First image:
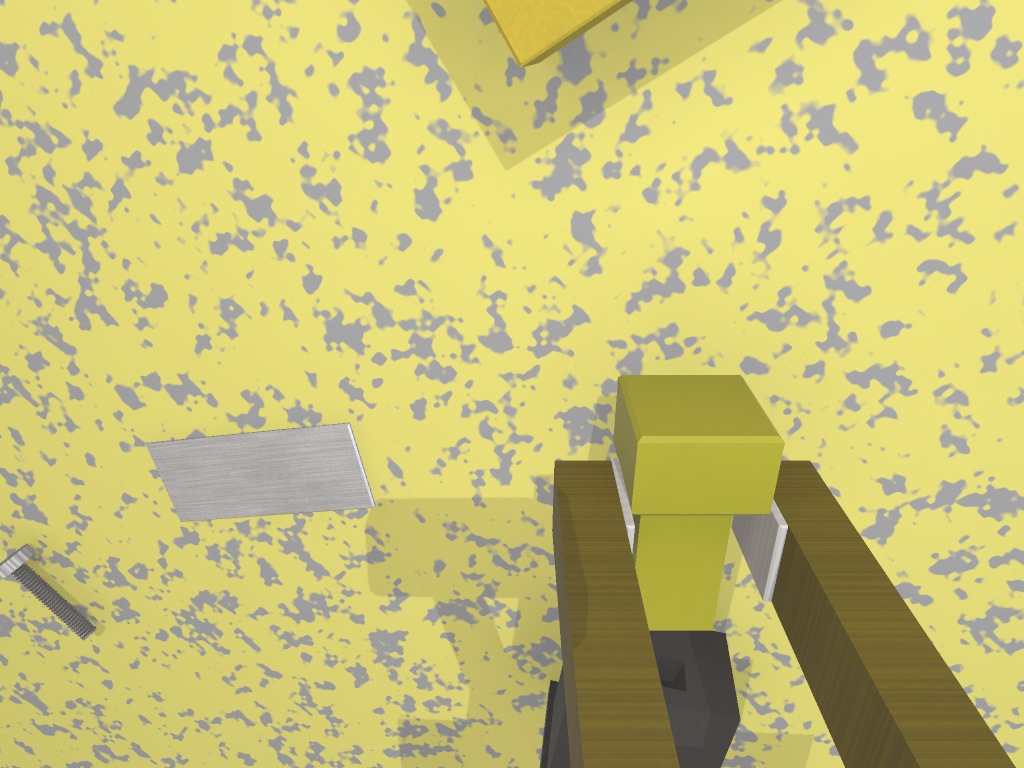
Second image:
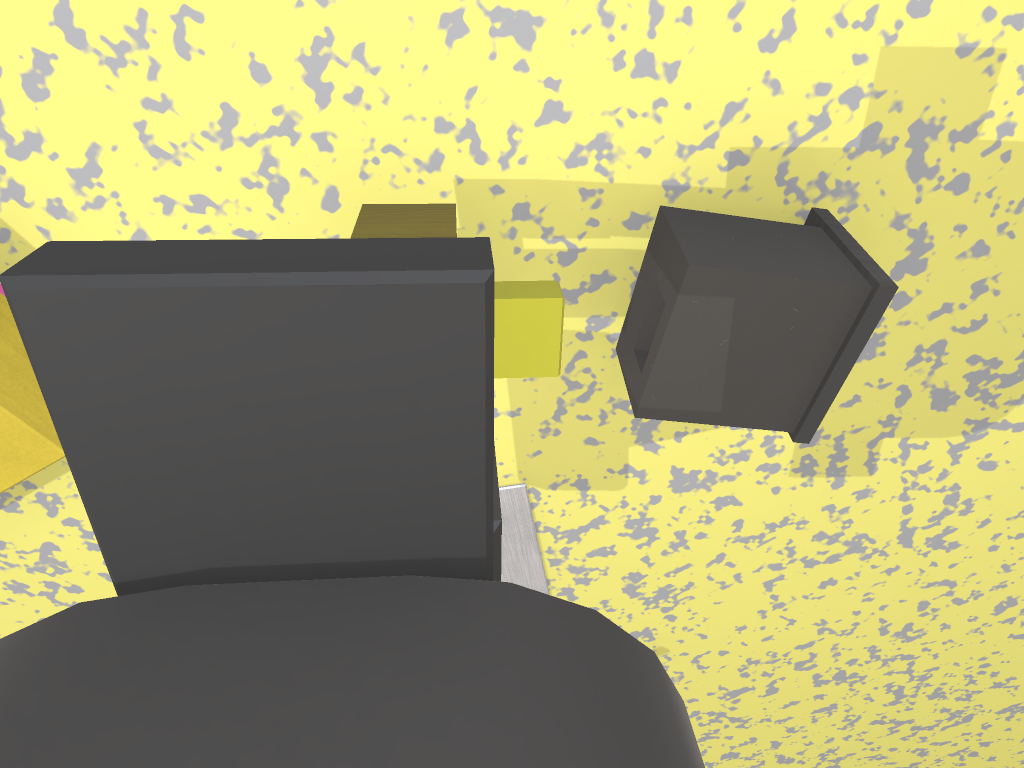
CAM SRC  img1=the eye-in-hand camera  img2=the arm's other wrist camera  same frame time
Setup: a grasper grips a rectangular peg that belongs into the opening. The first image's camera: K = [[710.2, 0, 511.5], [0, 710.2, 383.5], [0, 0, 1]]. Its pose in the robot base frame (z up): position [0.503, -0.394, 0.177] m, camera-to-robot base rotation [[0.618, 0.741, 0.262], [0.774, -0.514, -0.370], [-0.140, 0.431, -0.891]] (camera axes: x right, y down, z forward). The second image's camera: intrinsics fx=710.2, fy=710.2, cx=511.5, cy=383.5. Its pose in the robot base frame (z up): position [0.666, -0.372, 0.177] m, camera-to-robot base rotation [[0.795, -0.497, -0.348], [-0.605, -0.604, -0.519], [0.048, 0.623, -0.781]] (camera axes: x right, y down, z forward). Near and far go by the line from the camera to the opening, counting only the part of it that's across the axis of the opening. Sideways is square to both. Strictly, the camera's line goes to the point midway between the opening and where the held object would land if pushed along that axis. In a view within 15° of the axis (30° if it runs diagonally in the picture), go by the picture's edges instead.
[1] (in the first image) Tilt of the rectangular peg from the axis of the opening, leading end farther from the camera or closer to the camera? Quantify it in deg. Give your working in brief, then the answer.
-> Leading end at (666, 616)
50 mm back along its center line: (688, 454)
If it were straight, that would be at (717, 455)
The difference has a component of 6.3 px closer to the camera
At about 2.11 px/mm, that's 6.3 / 2.11 = 3.0 mm
Its tail end leans asin(3.0 / 50) = 3° that way, so its leading end points farther from the camera
So: 3 degrees farther
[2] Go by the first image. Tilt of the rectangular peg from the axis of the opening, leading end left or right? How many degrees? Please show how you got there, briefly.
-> Leading end at (666, 616)
50 mm back along its center line: (688, 454)
If it were straight, that would be at (717, 455)
The difference has a component of 28.1 px left
At about 4.57 px/mm, that's 28.1 / 4.57 = 6.1 mm
Its tail end leans asin(6.1 / 50) = 7° that way, so its leading end points right
So: 7 degrees right
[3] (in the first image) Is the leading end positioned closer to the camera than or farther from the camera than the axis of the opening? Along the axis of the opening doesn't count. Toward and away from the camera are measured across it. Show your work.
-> The first image: leading end at (666, 616), opening at (647, 667)
The second image: leading end at (559, 328), opening at (648, 327)
Let g be the gap along the axis, d the offset away from the first image's camera, and s the offset to the right in the first image
s ≈ 0.7 mm
In the first image it looks 13.6 mm out along the axis: 0.71 g + 0.71 d = 13.6
In the second image it looks 21.3 mm out along the axis: 0.95 g + 0.21 d - 0.23 s = 21.3
Solving: g = 23.6 mm, d = -4.4 mm
So: closer
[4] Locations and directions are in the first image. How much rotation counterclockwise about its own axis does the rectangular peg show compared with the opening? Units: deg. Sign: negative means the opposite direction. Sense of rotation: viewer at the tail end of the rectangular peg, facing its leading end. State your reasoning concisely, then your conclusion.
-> Across its leading end, its midline runs from (627, 616) to (704, 616)
Matched to the opening, that would run from (627, 612) to (705, 620)
So it's rolled about 8° counterclockwise
So: 8
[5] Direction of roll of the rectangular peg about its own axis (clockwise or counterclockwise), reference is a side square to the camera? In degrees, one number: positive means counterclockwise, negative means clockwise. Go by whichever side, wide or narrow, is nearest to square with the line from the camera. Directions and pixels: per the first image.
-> 16
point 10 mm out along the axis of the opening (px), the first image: (655, 642)
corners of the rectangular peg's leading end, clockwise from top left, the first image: (625, 603), (700, 603), (708, 630), (630, 630)
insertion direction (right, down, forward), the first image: [-0.14, 0.88, 0.45]
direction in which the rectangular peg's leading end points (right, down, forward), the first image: [0.00, 0.89, 0.46]
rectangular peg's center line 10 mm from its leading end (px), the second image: (519, 329)
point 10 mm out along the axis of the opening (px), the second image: (610, 323)
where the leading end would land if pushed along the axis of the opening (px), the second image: (651, 338)
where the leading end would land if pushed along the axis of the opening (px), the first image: (646, 679)
